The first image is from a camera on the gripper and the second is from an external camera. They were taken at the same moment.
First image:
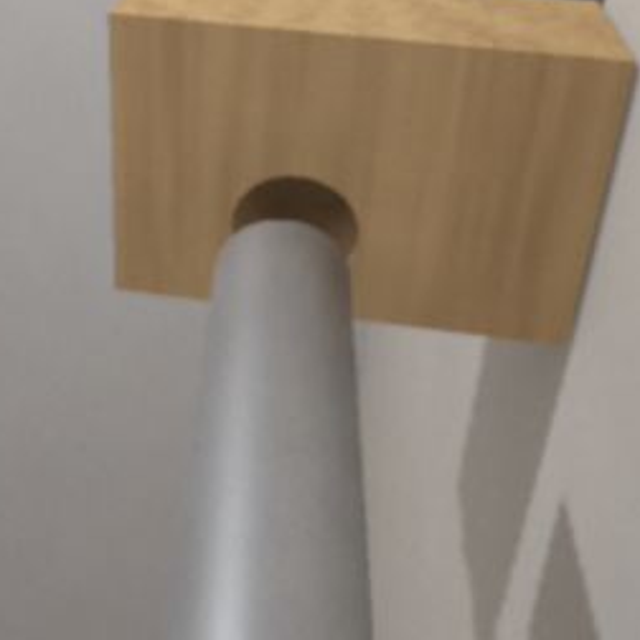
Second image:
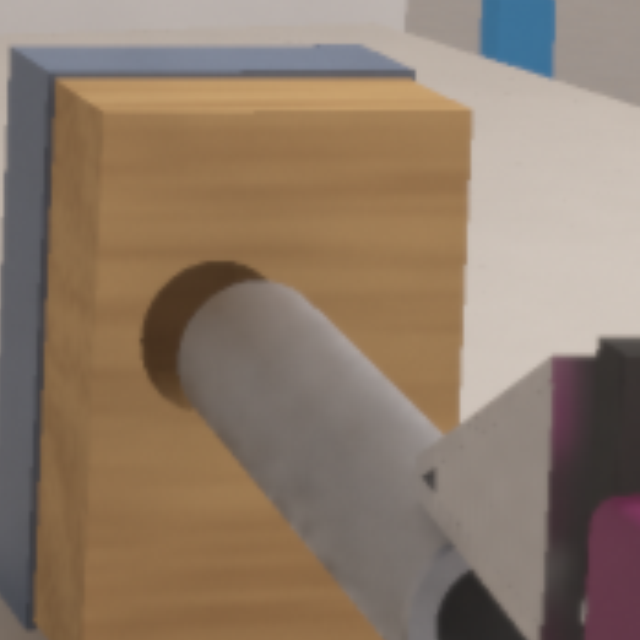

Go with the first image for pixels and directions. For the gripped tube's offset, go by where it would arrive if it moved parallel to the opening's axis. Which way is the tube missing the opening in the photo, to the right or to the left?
It's missing it to the left.
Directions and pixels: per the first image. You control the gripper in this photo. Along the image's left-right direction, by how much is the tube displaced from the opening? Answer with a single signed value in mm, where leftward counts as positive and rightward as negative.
+1.0 mm
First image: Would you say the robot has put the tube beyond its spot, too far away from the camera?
No
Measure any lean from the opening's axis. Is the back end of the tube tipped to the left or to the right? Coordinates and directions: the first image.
right
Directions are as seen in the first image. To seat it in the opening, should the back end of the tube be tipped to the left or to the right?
left
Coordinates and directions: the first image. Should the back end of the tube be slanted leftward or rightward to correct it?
It should be slanted leftward.
